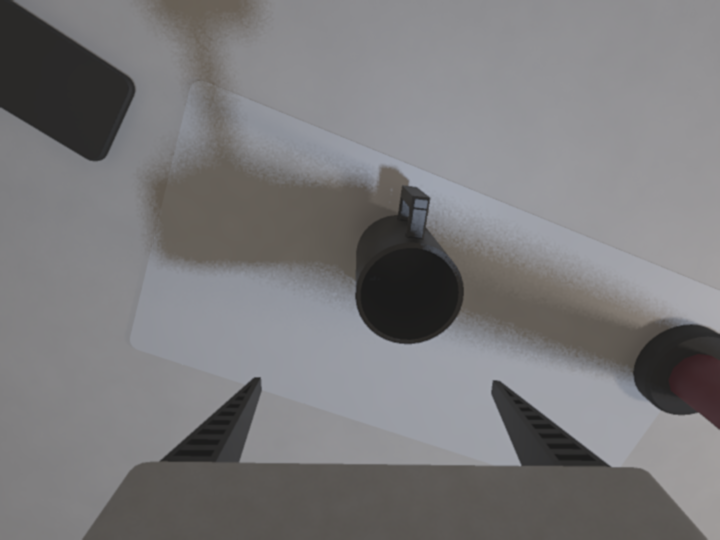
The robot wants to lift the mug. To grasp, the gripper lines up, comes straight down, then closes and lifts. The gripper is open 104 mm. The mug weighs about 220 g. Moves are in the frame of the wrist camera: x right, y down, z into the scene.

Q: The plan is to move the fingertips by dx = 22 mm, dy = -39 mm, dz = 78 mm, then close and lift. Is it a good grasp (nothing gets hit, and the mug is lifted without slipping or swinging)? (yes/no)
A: no

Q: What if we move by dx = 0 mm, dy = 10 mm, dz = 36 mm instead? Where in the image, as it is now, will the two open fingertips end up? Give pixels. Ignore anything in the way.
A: (277, 384) and (470, 387)

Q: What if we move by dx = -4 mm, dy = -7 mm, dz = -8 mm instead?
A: (248, 373) and (488, 376)

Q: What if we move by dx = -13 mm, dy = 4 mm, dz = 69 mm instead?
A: (267, 359) and (434, 361)

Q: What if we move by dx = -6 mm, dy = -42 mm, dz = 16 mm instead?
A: (257, 289) and (468, 293)
